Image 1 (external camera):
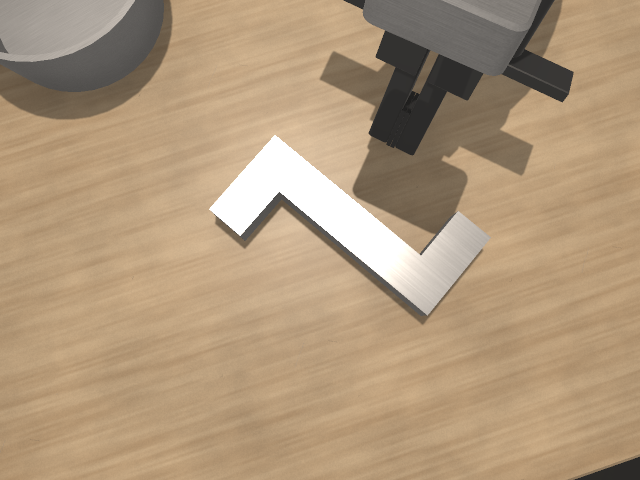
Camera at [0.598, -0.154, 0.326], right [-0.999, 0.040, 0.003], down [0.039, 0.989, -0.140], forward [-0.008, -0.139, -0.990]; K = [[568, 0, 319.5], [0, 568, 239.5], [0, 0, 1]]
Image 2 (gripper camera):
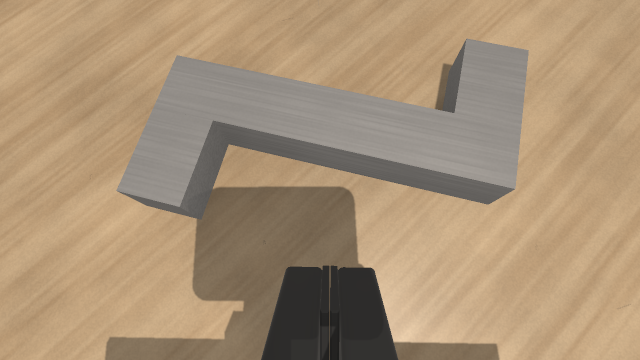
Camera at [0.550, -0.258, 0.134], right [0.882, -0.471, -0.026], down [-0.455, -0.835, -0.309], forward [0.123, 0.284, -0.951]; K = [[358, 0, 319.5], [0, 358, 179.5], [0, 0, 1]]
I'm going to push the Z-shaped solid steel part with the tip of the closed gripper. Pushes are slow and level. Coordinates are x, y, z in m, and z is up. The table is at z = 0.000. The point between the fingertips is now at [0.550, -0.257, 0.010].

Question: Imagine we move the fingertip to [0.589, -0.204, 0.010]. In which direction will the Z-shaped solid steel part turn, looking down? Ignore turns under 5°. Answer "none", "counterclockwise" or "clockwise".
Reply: counterclockwise

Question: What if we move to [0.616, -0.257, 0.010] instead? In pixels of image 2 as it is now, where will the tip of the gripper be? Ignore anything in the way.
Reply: [495, 199]

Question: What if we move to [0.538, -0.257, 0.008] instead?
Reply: [298, 311]
